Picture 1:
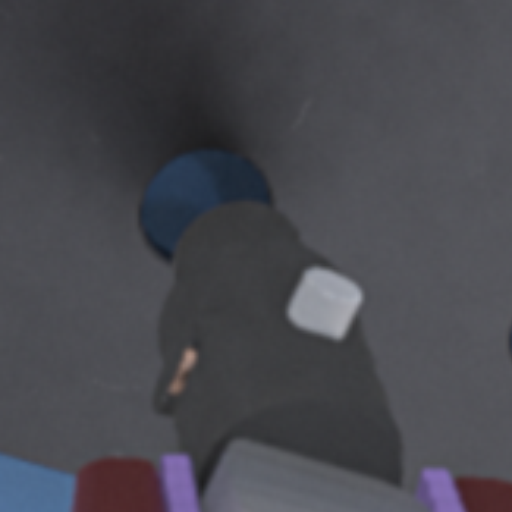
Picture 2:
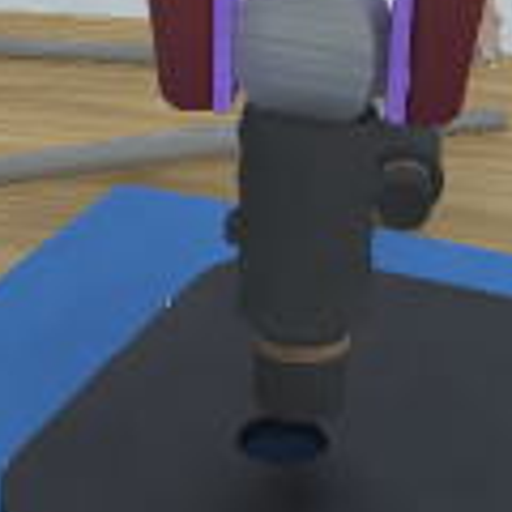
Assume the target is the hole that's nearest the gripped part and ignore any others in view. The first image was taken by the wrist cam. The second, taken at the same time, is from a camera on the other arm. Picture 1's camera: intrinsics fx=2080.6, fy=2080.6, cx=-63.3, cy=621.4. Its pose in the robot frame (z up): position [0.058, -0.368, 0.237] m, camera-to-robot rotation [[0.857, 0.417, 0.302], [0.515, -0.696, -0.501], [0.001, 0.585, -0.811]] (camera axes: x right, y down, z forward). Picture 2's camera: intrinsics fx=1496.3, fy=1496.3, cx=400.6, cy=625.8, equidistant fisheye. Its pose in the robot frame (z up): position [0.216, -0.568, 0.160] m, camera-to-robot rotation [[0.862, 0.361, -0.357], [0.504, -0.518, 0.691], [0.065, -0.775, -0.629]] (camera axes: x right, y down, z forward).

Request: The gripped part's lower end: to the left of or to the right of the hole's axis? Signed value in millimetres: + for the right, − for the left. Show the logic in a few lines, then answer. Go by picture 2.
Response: Tip at x=300, y=399, hole at x=282, y=438
Gap along the axis ≈ 6.9 mm
Pushed straight in, it lands at x=298, y=444
Its miss has a component of 16.7 px to the right
Scale that way ≈ 7.56 px/mm
Offset = 16.7 / 7.56 = 2.2 mm
Answer: 2.2

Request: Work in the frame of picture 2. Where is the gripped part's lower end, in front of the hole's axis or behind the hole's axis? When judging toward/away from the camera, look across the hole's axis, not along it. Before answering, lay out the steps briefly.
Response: Picture 2: tip at x=300, y=399, hole at x=282, y=438
Picture 1: tip at x=237, y=259, hole at x=206, y=213
Let g be the gap along the axis, d the offset away from picture 2's camera, and s the offset to the right in picture 2
s ≈ 2.2 mm
In picture 2 it looks 5.1 mm out along the axis: 0.85 g + 0.53 d = 5.1
In picture 1 it looks 4.8 mm out along the axis: 0.43 g - 0.87 d + 0.23 s = 4.8
Solving: g = 6.9 mm, d = -1.5 mm
Answer: In front
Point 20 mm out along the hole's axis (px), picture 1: x=230, y=311
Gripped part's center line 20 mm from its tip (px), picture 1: x=265, y=364
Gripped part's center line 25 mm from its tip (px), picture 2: x=306, y=222
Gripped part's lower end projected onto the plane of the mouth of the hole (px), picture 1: x=229, y=226

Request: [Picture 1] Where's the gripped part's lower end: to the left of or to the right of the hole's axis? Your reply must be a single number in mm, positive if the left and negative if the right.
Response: -1.7

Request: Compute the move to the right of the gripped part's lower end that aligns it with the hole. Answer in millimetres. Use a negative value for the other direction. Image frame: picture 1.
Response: -1.7

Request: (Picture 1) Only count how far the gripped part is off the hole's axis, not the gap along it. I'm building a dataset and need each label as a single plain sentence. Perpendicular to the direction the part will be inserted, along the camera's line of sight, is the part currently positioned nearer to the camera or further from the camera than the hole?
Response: It is positioned further from the camera.

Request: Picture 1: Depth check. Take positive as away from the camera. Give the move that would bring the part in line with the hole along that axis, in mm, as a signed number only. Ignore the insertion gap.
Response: -2.0
